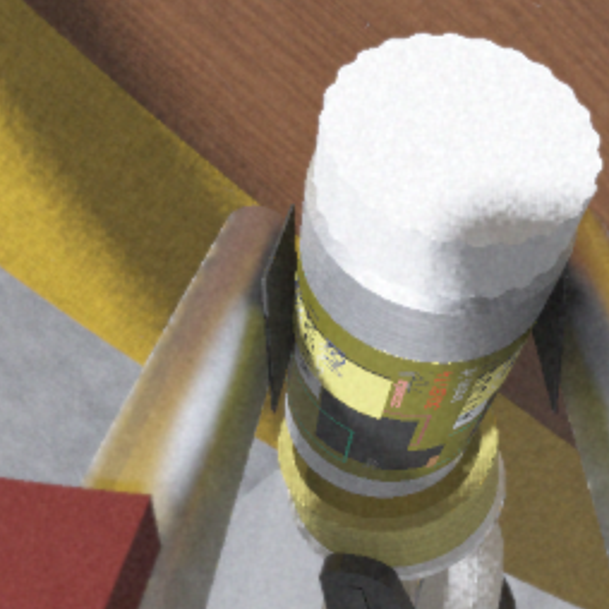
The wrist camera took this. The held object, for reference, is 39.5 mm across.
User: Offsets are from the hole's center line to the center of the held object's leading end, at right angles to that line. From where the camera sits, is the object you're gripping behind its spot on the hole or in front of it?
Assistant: In front
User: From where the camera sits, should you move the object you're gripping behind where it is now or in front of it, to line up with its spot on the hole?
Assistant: Behind
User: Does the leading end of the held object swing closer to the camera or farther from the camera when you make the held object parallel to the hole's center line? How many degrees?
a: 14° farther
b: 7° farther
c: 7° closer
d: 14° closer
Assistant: d
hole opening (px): [386, 436]
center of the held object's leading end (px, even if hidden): [378, 413]
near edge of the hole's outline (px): [403, 516]
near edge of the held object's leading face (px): [390, 490]
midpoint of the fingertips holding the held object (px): [414, 264]
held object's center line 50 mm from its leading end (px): [416, 288]
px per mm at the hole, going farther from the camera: 3.5
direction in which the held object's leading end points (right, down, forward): [-0.16, 0.69, 0.70]
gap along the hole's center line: 17.1 mm
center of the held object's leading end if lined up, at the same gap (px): [377, 392]
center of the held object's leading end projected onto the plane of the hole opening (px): [387, 456]
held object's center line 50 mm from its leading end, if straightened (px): [344, 242]
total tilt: 18°
